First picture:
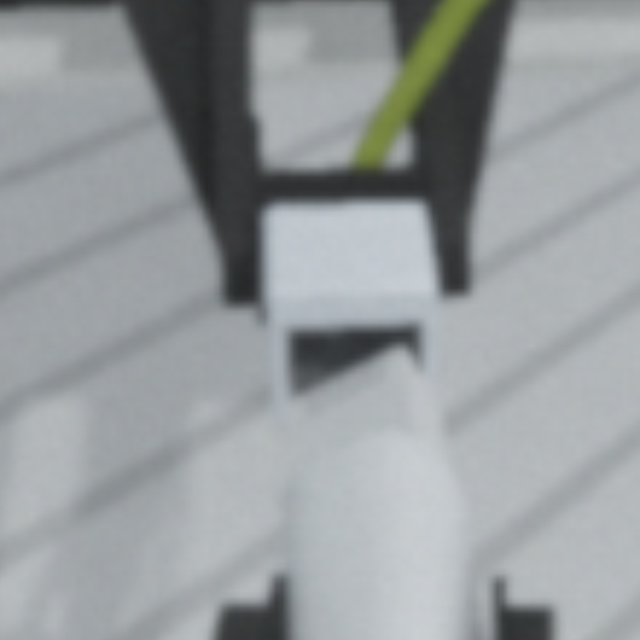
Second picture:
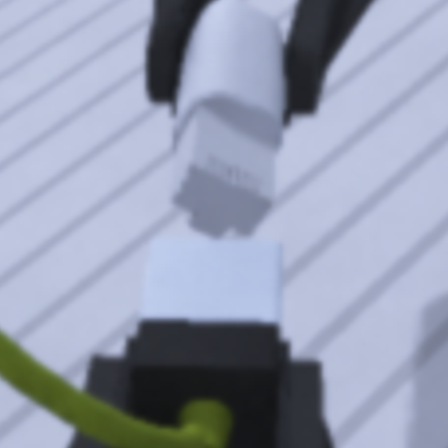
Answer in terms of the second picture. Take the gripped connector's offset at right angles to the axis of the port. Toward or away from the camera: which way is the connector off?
Toward the camera
